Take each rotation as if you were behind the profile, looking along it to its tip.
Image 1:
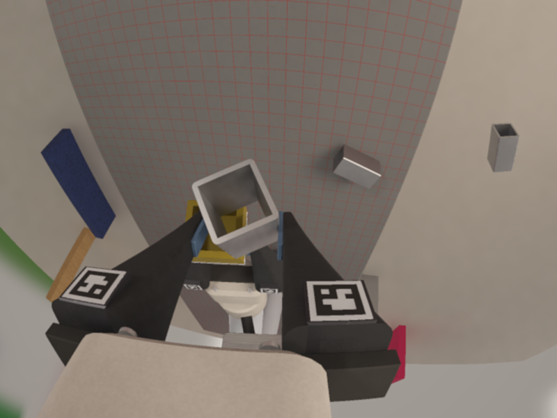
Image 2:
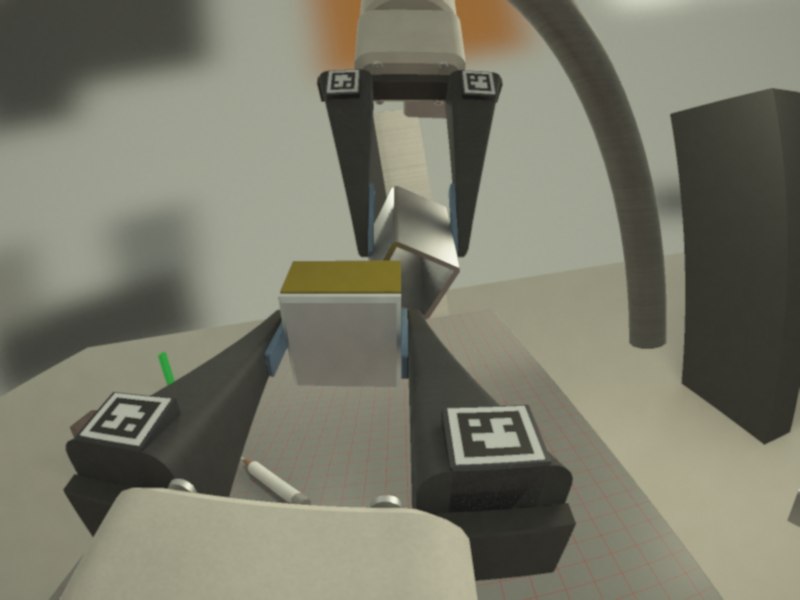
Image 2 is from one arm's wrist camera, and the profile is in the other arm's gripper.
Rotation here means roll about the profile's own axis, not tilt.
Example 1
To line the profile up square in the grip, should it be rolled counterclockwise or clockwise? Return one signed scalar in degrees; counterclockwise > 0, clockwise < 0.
-25
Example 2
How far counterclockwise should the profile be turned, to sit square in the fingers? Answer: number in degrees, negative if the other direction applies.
-25
